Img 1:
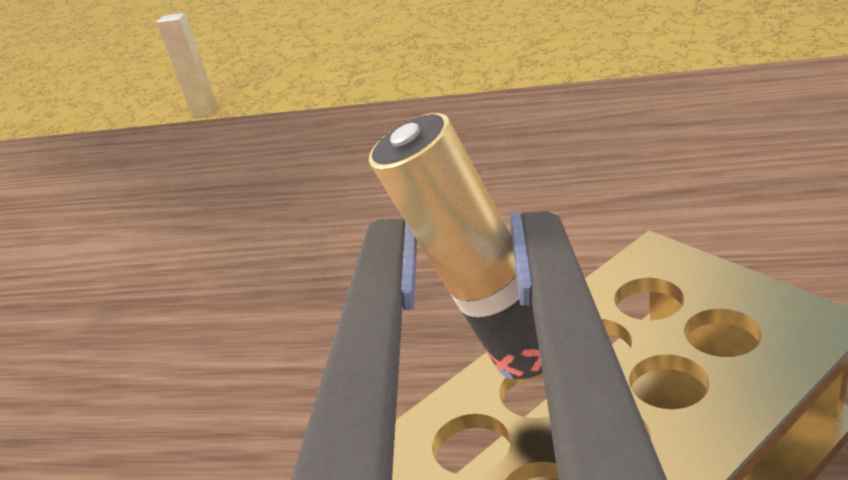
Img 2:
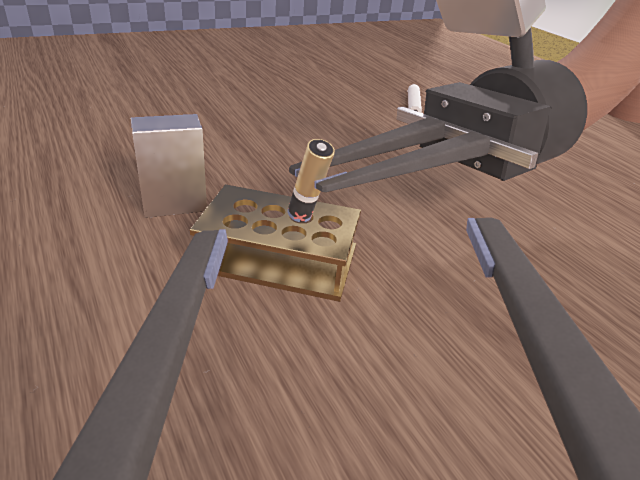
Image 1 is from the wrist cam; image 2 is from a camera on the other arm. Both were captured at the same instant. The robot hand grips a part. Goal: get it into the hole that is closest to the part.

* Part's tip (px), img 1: (530, 351)
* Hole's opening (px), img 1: (536, 389)
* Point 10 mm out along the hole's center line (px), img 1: (531, 352)
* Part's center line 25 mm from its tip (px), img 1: (474, 254)

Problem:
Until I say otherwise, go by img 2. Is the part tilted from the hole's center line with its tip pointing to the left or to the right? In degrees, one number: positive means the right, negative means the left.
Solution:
-10

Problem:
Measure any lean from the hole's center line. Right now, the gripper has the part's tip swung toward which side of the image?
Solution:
Left
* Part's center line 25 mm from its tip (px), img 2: (309, 182)
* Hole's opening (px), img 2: (294, 232)
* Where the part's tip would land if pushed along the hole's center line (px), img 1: (537, 400)

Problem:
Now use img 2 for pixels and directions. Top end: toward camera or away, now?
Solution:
toward

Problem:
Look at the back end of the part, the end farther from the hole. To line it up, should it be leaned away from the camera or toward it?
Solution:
Away
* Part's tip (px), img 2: (299, 213)
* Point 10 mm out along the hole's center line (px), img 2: (294, 218)

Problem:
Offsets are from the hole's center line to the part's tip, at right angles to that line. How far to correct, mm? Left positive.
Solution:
2.4 mm

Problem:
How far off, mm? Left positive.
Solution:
-2.4 mm

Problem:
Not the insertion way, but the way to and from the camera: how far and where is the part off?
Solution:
1.7 mm too far from the camera

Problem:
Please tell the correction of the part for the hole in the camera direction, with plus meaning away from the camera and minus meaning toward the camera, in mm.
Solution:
-1.7 mm
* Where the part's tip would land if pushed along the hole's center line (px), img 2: (298, 231)

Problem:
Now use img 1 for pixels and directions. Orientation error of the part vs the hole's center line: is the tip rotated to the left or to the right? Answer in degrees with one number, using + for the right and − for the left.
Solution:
17

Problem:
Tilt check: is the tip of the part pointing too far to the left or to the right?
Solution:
right
